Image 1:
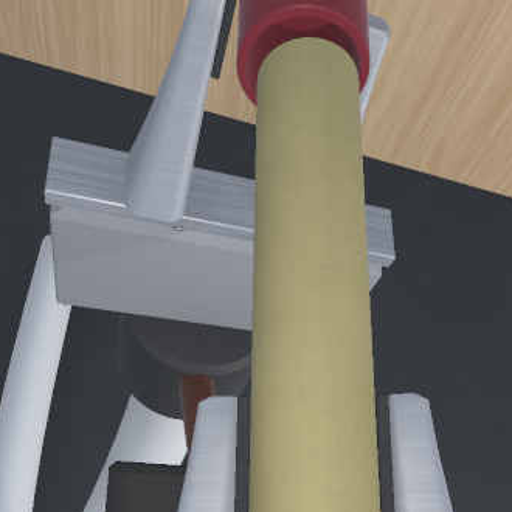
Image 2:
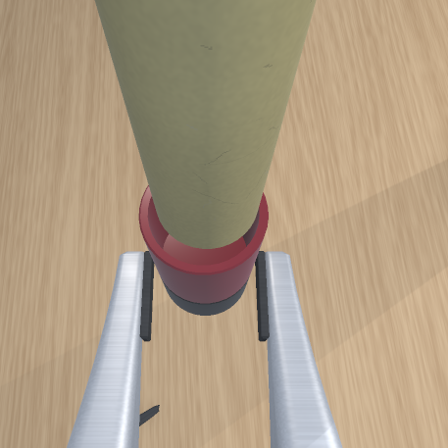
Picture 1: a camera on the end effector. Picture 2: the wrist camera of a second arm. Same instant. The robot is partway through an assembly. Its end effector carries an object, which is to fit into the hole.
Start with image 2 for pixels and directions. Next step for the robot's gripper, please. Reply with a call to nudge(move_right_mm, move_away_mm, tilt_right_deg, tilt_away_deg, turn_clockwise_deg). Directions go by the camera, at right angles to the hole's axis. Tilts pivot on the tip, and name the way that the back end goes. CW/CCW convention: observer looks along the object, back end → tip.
nudge(-0.8, -0.6, 0, 0, 0)
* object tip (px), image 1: (307, 85)
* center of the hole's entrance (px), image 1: (303, 71)
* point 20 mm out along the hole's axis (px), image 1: (303, 147)
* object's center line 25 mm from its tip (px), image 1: (309, 182)
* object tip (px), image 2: (207, 200)
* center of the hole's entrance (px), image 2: (203, 212)
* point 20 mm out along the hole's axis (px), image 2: (201, 158)
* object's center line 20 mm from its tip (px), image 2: (206, 139)
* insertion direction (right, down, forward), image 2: [0.01, 0.28, 0.96]
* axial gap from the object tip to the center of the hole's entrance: 4.2 mm
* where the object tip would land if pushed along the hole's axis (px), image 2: (207, 209)
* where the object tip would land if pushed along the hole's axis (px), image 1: (307, 70)
